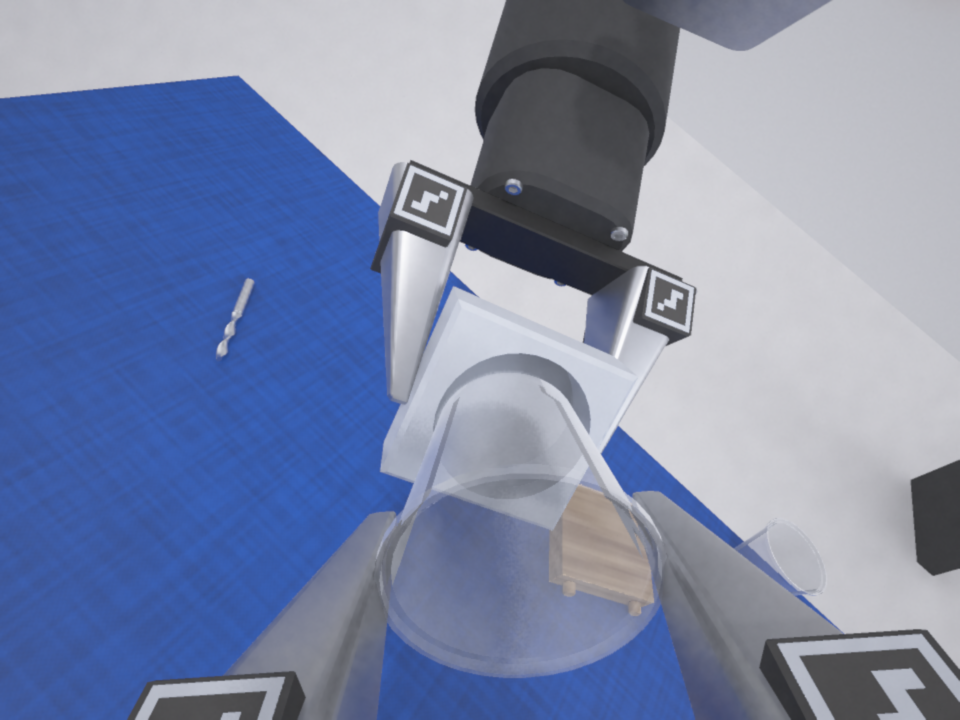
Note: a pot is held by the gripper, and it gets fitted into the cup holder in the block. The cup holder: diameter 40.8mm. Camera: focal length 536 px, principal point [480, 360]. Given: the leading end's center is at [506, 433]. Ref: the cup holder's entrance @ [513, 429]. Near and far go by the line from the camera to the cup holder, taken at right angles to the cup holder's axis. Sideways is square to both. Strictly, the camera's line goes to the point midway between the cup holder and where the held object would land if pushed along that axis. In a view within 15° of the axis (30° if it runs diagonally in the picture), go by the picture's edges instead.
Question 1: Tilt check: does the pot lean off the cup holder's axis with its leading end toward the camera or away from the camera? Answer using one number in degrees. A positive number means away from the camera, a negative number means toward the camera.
-7

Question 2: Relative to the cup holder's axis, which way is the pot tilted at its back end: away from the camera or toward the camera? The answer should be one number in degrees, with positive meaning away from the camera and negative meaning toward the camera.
+7

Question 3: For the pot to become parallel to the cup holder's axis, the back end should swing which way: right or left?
right

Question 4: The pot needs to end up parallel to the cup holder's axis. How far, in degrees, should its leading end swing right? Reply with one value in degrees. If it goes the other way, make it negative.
-9

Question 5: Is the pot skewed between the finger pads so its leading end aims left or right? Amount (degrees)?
0°

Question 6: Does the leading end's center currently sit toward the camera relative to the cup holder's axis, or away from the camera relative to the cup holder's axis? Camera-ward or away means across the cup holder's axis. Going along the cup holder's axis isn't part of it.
toward

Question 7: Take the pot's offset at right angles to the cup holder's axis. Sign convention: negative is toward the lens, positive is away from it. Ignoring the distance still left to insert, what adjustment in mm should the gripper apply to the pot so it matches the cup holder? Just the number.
6
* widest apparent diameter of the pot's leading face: 139 px
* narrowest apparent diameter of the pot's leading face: 114 px
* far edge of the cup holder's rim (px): [537, 493]
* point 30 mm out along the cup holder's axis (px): [538, 492]
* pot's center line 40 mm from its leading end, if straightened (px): [547, 543]
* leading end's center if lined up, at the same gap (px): [522, 452]
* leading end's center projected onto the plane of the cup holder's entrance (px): [498, 411]
